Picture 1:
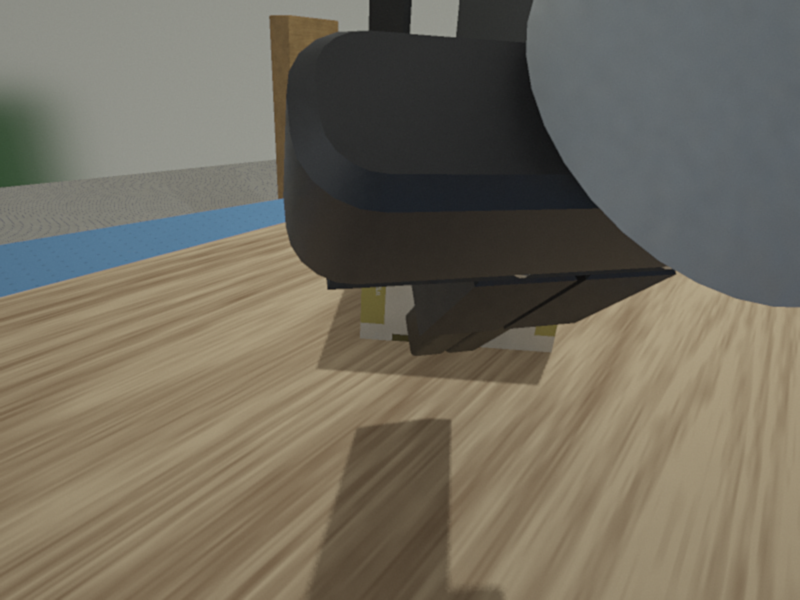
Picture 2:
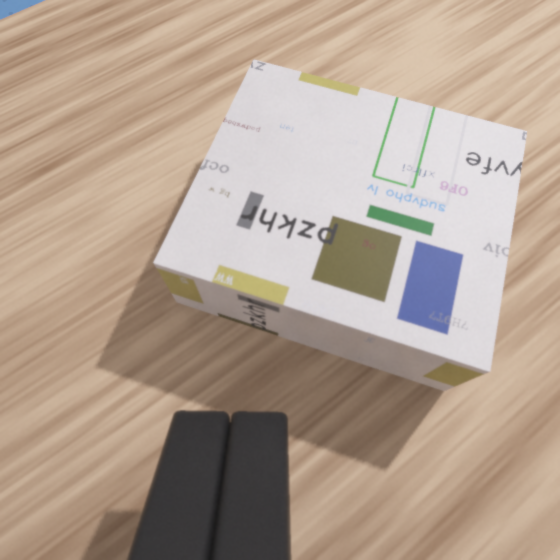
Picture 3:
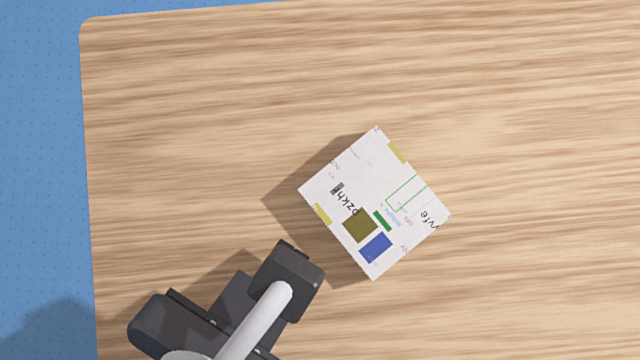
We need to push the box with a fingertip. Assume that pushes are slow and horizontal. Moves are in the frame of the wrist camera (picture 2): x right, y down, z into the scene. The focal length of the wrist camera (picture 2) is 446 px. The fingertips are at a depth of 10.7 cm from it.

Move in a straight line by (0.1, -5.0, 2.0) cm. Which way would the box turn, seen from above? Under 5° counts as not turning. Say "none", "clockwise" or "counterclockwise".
clockwise

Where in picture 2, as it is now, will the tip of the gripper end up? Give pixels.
(240, 240)

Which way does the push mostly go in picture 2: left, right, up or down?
up

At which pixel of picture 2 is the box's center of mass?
(345, 219)
